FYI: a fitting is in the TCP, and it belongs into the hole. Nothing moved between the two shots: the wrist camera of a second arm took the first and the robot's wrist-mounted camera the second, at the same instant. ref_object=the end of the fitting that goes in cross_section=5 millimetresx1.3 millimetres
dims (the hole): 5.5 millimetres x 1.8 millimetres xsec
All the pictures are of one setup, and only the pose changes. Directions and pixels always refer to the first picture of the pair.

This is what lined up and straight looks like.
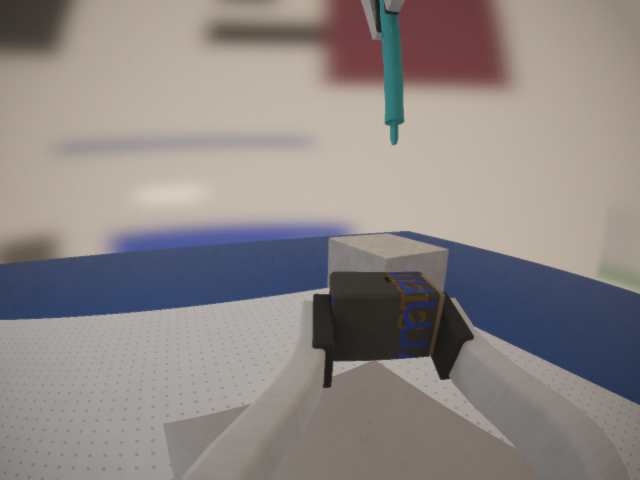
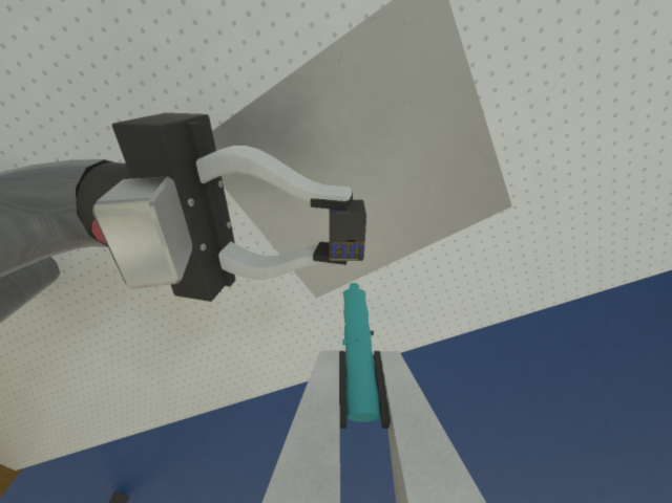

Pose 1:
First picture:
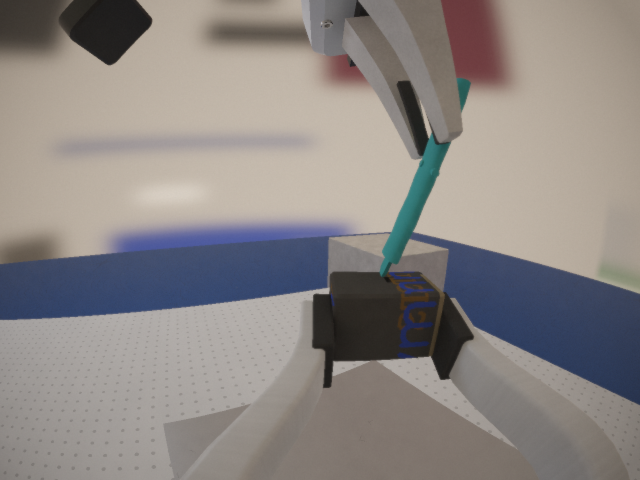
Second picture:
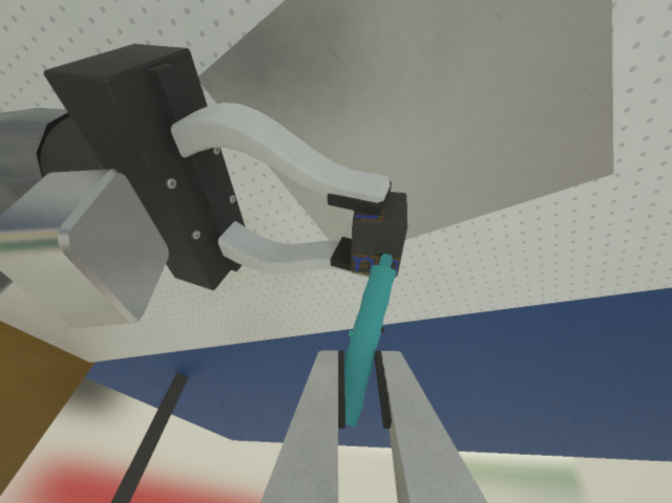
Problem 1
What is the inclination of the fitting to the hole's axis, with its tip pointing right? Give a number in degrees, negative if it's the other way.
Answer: -20
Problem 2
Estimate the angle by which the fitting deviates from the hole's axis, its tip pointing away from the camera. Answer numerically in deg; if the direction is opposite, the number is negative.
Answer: 6
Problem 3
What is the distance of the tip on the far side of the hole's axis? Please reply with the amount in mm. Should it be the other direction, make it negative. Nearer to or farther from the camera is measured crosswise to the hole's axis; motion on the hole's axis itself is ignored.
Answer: 2.4
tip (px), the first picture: (381, 274)

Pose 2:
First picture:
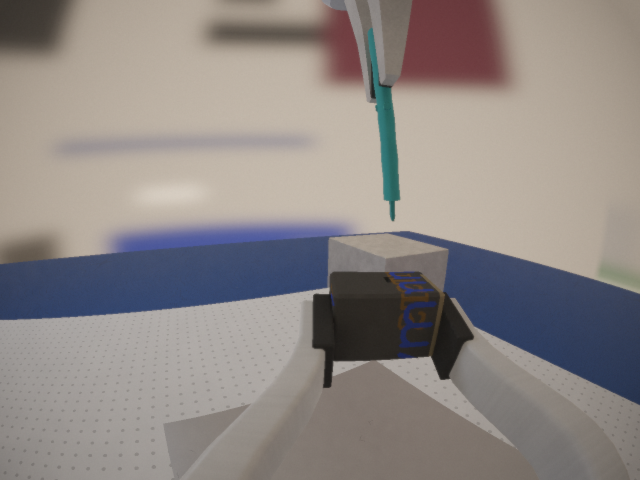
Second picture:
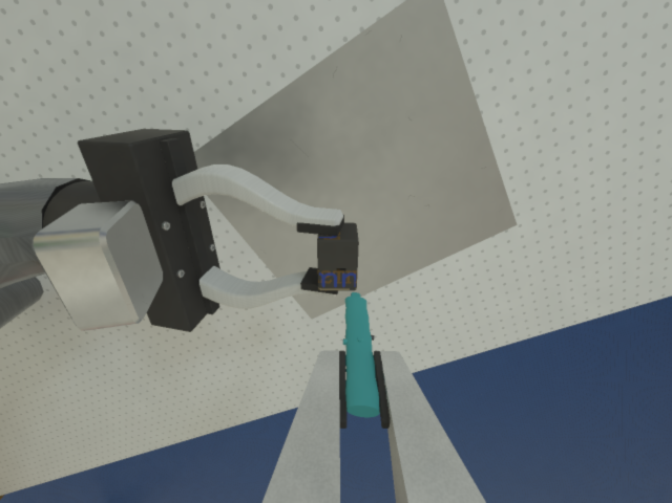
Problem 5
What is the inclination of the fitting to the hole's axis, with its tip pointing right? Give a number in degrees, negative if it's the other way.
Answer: 5
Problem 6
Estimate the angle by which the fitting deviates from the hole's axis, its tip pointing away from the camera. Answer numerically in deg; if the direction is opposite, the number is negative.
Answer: 2
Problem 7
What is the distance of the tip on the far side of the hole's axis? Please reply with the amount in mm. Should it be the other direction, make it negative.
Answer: 7.6
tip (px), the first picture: (392, 220)

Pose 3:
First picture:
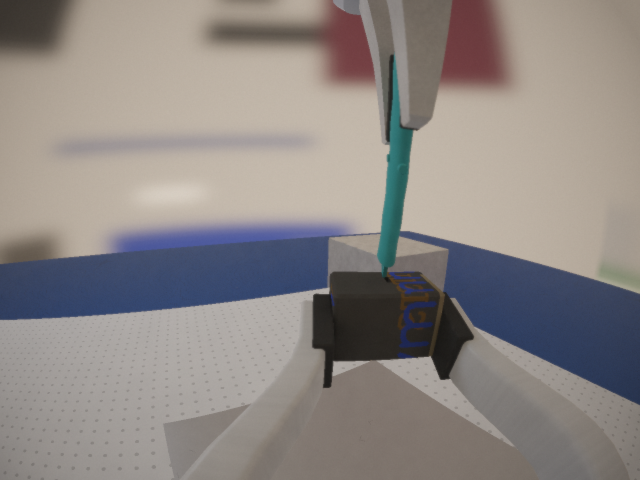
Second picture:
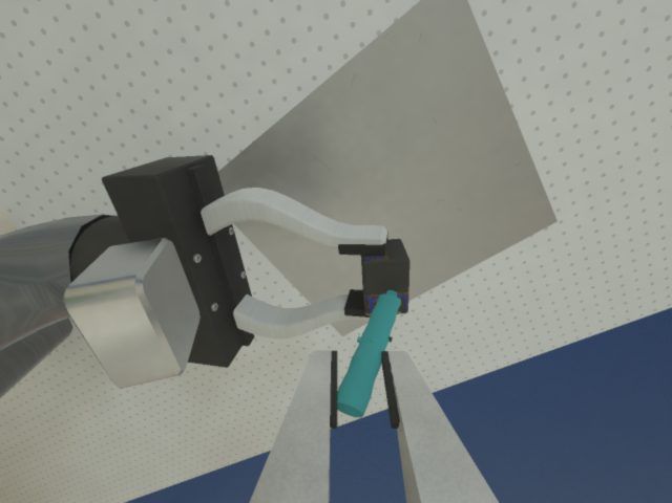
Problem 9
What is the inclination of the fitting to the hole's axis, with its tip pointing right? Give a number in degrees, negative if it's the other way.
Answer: -4
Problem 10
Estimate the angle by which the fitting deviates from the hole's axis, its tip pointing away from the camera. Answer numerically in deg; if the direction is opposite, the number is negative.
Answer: 20
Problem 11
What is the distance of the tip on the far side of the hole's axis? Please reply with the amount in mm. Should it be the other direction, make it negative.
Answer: 0.3
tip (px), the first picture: (383, 274)

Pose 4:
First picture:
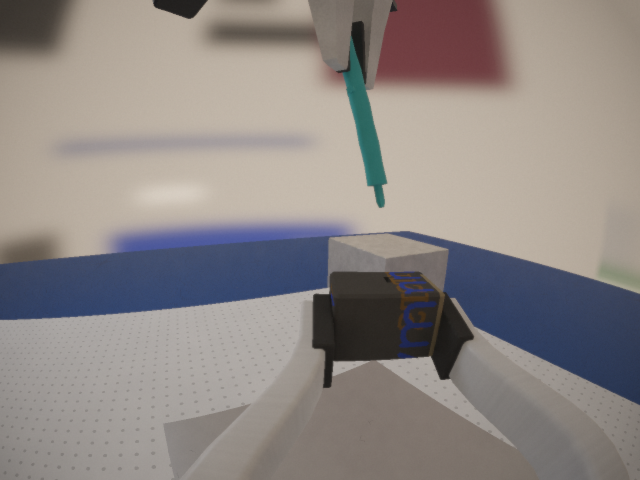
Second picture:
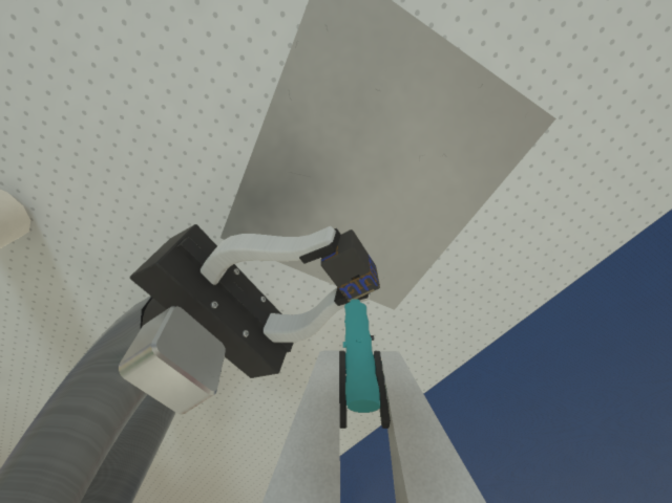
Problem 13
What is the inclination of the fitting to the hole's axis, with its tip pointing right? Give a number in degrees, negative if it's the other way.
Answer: 12
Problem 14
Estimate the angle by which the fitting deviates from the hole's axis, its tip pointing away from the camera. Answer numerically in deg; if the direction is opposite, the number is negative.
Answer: -3
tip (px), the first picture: (381, 207)
